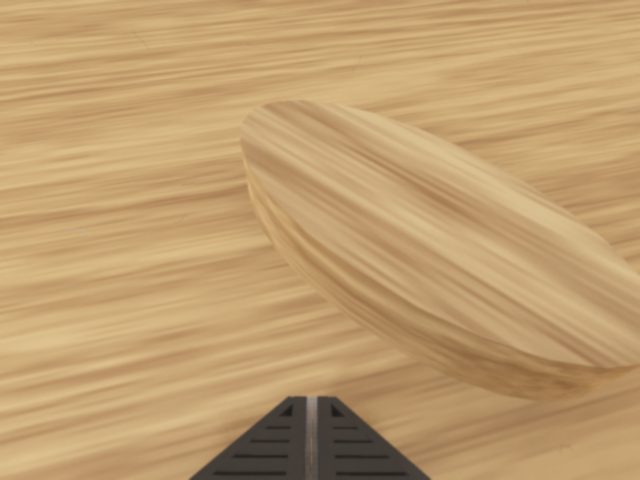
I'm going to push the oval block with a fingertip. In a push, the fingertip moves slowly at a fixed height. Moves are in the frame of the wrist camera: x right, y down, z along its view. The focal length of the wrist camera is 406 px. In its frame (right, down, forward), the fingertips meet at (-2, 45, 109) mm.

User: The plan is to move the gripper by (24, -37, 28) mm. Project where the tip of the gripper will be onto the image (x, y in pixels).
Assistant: (385, 261)

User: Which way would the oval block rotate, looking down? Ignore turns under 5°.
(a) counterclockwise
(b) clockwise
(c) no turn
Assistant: c
